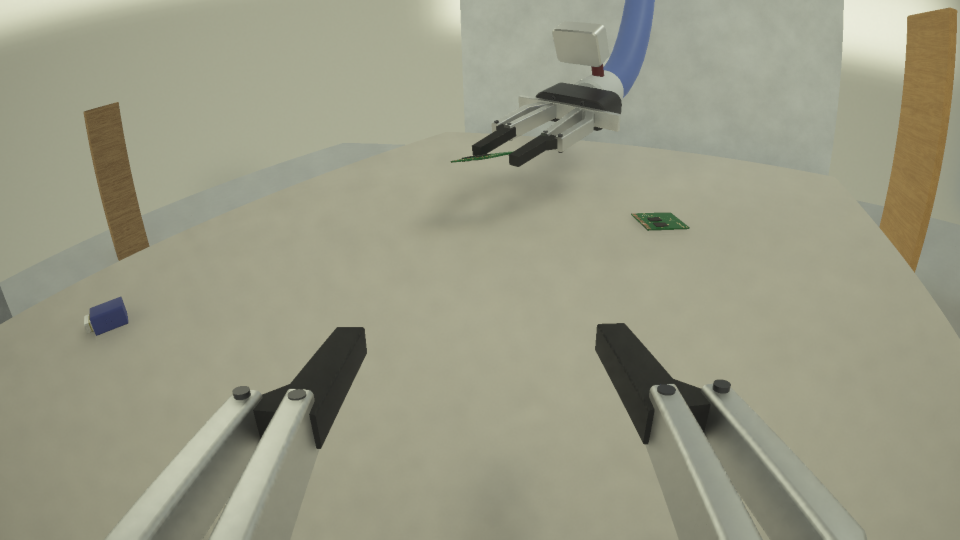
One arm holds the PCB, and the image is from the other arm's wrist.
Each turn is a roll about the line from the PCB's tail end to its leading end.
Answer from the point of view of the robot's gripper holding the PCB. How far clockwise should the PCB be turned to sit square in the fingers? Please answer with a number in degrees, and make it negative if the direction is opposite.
-16.7

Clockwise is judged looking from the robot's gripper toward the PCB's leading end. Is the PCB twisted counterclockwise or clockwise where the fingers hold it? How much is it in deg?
Clockwise, 16.7°

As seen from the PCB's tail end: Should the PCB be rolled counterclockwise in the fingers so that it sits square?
Yes

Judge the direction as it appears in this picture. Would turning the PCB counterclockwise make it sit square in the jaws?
No
